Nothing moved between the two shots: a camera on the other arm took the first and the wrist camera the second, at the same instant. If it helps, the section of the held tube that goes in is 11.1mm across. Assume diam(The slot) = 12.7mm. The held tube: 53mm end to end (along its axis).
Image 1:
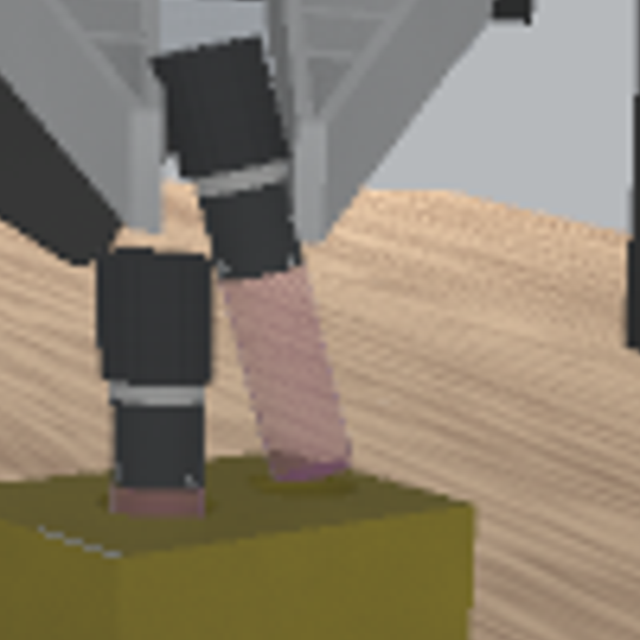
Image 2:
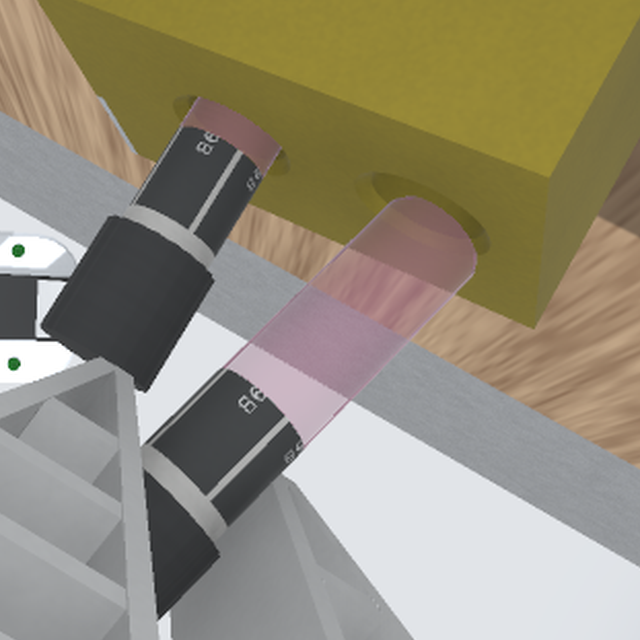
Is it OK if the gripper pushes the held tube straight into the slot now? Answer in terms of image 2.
No. Swing the held tube's tail end 14° right and 7° away from the camera, pivoting on its tip. Move the held tube 2 mm left and 1 mm away from the camera. Then slide it straight in.
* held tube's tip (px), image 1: (313, 471)
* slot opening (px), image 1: (302, 485)
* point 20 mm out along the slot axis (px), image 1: (304, 329)
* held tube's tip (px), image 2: (435, 233)
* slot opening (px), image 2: (420, 215)
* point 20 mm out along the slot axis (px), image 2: (325, 379)
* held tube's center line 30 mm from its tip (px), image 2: (232, 438)
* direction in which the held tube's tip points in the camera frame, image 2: [0.71, -0.67, 0.21]
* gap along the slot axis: 1 mm
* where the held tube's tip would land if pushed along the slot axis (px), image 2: (442, 222)
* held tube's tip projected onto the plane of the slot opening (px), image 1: (313, 482)
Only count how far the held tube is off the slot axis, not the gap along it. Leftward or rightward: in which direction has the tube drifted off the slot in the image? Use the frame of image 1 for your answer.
Rightward
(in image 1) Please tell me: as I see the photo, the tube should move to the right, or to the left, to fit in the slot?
To the left
